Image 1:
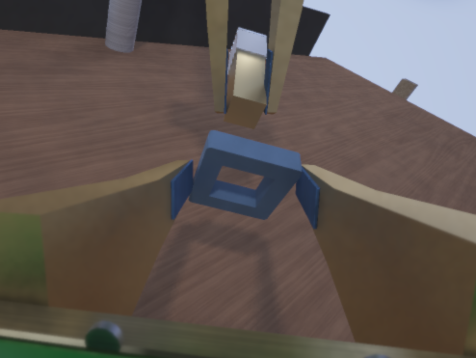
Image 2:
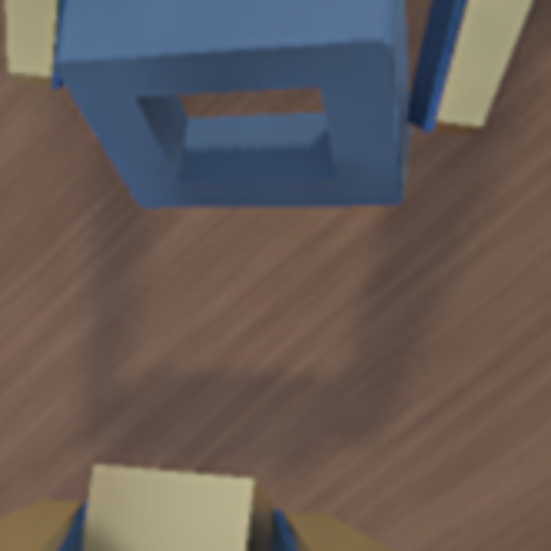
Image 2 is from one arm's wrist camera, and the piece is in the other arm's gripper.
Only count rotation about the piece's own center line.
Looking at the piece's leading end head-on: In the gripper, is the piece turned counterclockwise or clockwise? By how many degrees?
Counterclockwise, 18 degrees
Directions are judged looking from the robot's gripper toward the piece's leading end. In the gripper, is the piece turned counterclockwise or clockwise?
Clockwise
